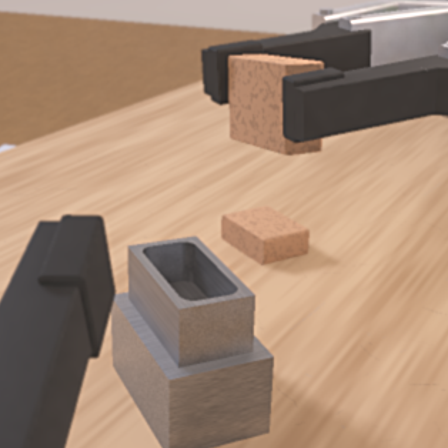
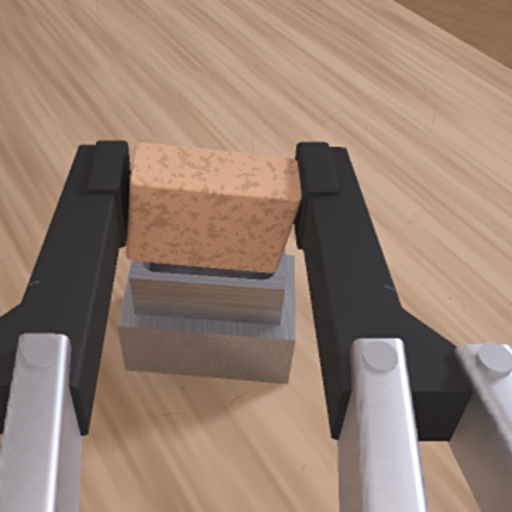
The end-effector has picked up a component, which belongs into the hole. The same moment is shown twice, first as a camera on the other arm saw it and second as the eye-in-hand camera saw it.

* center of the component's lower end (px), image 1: [274, 144]
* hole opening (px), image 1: [188, 269]
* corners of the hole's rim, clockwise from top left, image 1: [138, 247], [191, 240], [242, 292], [184, 303]
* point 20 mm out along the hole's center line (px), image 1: [189, 200]
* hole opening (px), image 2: [209, 252]
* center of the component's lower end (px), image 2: [202, 245]
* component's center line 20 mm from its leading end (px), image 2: [215, 180]
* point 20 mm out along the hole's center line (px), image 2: [209, 202]
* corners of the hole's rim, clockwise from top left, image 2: [149, 225], [276, 234], [275, 281], [139, 271]
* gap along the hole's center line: 33.0 mm
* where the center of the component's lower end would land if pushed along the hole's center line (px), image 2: [203, 330]
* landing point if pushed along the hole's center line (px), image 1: [268, 255]
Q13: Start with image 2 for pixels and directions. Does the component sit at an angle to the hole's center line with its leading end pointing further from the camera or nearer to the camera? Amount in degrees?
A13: further, 1°
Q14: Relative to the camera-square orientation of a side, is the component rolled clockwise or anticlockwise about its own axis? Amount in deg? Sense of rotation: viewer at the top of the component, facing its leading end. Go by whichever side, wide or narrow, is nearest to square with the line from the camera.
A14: anticlockwise, 8°
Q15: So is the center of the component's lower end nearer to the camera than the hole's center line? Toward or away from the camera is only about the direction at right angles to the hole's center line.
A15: yes
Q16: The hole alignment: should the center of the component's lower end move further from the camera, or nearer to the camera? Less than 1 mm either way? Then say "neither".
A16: further
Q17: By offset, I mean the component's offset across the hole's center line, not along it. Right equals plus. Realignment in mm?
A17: 1.7 mm
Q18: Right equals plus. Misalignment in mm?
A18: -1.7 mm
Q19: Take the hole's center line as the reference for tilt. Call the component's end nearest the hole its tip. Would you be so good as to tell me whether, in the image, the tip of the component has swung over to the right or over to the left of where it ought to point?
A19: It has swung 8° over to the left.
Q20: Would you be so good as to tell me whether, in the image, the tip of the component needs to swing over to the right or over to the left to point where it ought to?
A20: It needs to swing 8° over to the right.
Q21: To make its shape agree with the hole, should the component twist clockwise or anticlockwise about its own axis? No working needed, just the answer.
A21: clockwise
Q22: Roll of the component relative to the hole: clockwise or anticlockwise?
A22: anticlockwise
